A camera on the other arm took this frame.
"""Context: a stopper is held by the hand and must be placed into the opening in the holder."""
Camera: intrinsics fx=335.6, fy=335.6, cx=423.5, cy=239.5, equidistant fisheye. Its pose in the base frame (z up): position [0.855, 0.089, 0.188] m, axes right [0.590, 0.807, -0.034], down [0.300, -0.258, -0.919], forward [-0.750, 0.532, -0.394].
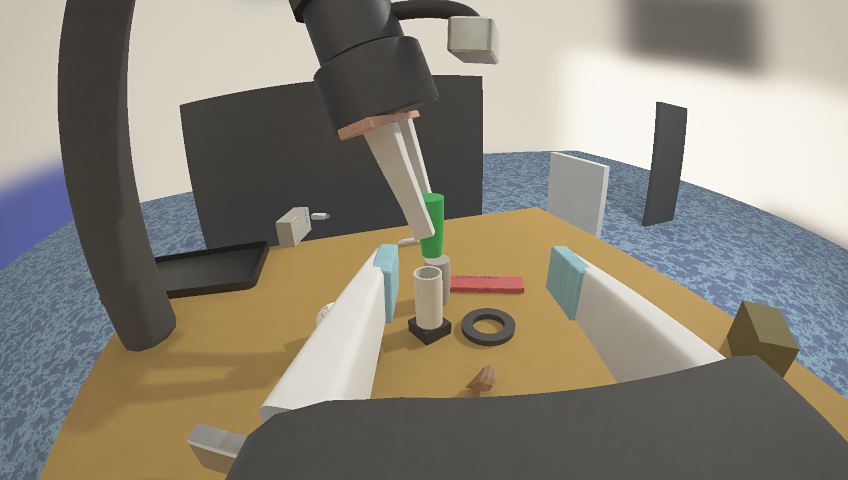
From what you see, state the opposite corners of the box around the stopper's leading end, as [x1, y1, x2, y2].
[421, 249, 442, 258]

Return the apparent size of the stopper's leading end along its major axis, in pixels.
20 px

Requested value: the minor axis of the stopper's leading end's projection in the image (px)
9 px

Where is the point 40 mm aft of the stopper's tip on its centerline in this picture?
(430, 204)

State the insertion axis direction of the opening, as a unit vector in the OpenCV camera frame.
[0.03, 0.92, 0.39]

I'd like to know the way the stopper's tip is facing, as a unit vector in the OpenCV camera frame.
[0.04, 0.90, 0.43]

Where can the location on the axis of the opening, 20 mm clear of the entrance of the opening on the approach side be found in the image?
(427, 249)

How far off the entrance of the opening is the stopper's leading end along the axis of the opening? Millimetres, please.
17 mm

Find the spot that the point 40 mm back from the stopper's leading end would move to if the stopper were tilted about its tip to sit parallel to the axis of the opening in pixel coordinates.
(430, 203)

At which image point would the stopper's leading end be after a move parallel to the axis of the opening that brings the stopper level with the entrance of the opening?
(432, 273)

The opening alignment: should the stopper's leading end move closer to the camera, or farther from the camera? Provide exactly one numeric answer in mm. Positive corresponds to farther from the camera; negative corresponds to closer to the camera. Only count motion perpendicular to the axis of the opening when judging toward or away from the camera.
1

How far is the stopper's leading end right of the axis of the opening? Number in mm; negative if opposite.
4

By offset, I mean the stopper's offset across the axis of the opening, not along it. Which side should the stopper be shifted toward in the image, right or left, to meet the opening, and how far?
Left, 4 mm

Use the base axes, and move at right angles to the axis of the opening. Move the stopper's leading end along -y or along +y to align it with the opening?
-y

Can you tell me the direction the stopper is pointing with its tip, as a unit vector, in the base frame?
[-0.03, 0.02, -1.00]

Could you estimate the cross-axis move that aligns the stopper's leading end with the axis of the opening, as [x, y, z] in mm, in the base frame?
[-2.7, -2.6, 0.0]

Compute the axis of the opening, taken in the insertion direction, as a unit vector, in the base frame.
[0.00, 0.00, -1.00]
